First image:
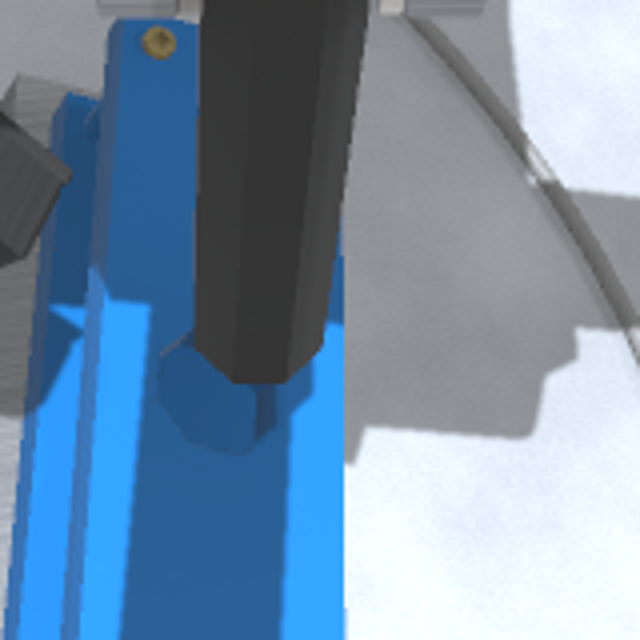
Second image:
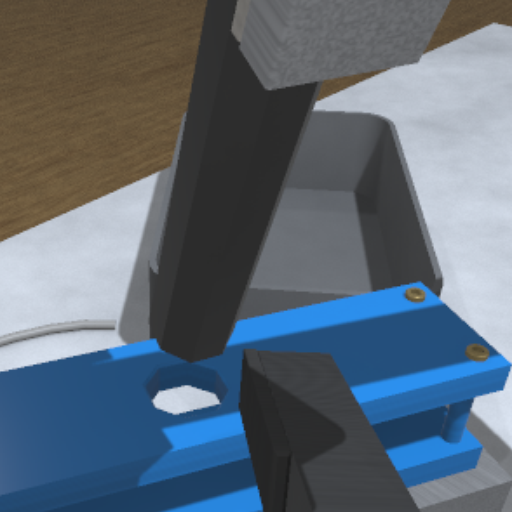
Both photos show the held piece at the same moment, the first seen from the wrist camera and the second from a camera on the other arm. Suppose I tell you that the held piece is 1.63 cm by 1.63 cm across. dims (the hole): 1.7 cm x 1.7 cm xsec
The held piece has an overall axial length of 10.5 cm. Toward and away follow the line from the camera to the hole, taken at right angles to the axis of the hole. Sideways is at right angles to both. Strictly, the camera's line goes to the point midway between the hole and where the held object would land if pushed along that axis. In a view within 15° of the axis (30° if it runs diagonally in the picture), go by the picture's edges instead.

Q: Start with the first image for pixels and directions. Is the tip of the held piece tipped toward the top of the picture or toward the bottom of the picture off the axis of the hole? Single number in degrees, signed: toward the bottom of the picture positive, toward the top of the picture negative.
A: 17
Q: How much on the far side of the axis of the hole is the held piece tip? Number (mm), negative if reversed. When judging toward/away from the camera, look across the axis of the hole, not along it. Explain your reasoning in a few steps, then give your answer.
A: The first image: tip at [257, 323], hole at [219, 386]
The second image: tip at [191, 325], hole at [186, 386]
Let g be the gap along the axis, d the offset away from the first image's camera, and s the offset downward in the first image
s ≈ -2.4 mm
In the first image it looks 8.9 mm out along the axis: 0.53 g + 0.85 d + 0.01 s = 8.9
In the second image it looks 12.4 mm out along the axis: 0.74 g + 0.19 d + 0.64 s = 12.4
Solving: g = 19.2 mm, d = -1.5 mm
Final answer: -1.5
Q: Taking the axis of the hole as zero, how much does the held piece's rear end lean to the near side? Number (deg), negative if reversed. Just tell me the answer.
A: 13
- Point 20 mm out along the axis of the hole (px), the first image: [279, 328]
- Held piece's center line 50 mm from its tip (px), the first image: [274, 111]
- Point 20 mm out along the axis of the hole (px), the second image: [189, 313]
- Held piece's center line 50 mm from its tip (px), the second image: [238, 150]
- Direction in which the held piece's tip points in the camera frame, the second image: [-0.10, 0.55, 0.83]
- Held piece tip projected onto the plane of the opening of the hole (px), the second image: [189, 394]
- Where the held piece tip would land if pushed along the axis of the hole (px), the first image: [201, 379]
